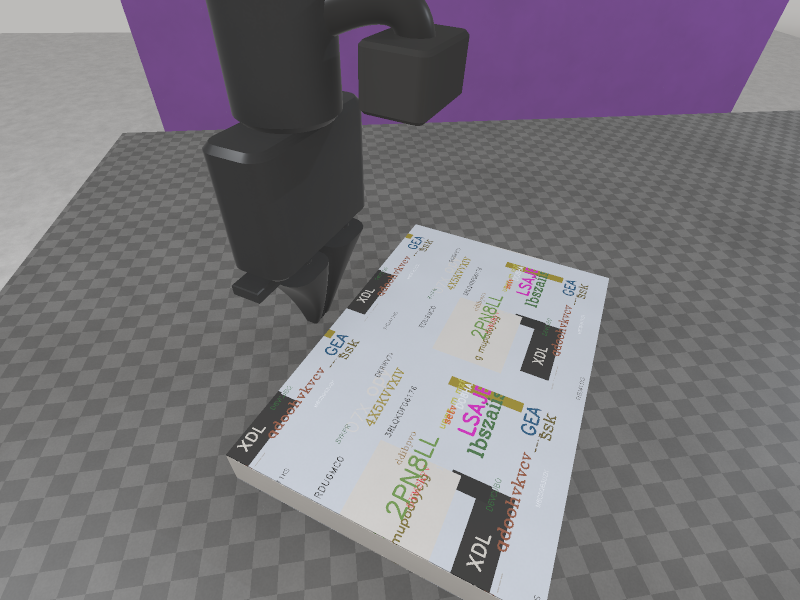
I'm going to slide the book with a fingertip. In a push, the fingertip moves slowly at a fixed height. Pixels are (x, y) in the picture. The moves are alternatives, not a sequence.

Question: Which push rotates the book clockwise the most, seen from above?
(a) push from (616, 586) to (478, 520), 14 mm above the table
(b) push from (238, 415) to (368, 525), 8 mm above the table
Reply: (a)

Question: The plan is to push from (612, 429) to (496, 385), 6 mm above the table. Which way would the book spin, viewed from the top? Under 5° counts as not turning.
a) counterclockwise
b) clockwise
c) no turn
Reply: c

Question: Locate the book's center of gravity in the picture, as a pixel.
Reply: (453, 361)

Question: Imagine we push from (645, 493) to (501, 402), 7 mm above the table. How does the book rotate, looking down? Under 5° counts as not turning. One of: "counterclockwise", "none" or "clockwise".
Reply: none

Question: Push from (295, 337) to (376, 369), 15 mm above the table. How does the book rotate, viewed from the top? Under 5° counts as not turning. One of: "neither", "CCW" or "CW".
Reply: CCW

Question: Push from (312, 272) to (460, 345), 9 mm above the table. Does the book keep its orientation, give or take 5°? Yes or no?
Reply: No
